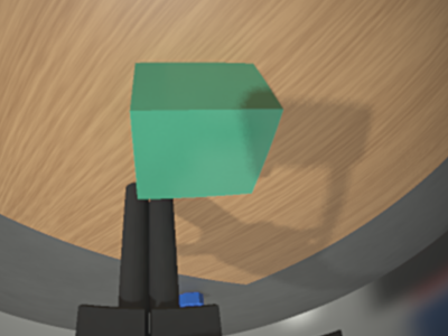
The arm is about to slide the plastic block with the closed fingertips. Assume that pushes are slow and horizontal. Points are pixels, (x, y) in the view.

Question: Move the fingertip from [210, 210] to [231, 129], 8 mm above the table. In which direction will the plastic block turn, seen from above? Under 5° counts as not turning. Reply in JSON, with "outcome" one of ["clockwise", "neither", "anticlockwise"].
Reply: {"outcome": "anticlockwise"}
